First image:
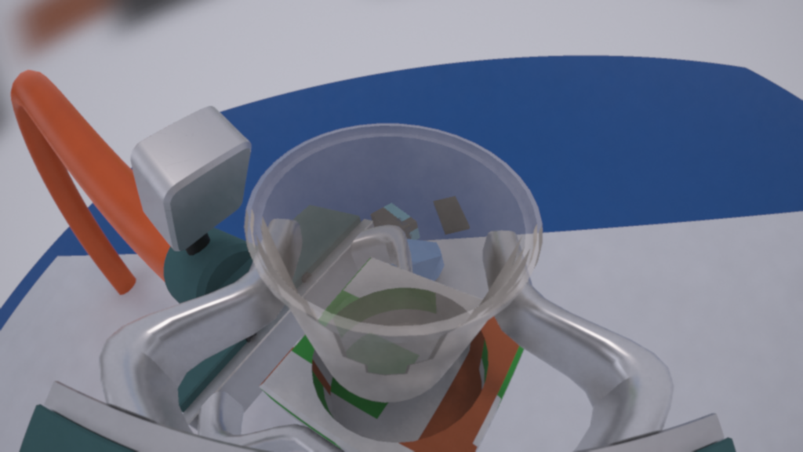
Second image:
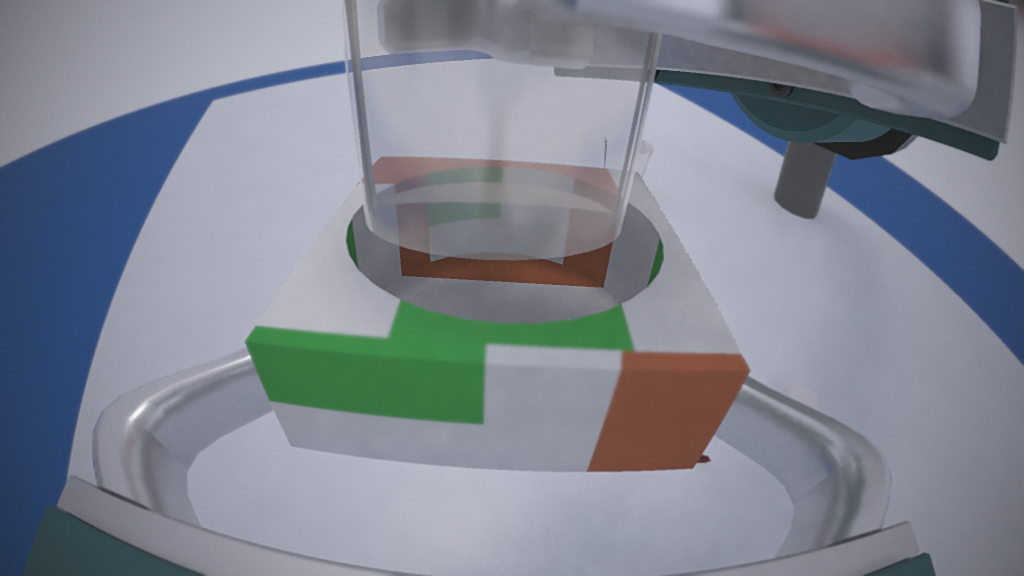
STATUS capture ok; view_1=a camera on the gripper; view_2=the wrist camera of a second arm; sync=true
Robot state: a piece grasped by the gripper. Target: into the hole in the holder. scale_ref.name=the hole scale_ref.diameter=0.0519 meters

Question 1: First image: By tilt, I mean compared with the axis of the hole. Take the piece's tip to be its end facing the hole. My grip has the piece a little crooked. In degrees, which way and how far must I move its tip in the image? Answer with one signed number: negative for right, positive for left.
-8°

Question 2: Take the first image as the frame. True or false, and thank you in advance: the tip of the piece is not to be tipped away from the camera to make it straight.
True

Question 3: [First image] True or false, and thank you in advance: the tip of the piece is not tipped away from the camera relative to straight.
False

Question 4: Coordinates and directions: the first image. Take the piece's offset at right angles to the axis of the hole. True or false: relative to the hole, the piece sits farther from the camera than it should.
True

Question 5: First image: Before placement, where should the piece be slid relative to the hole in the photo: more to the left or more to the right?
It should be slid more to the right.
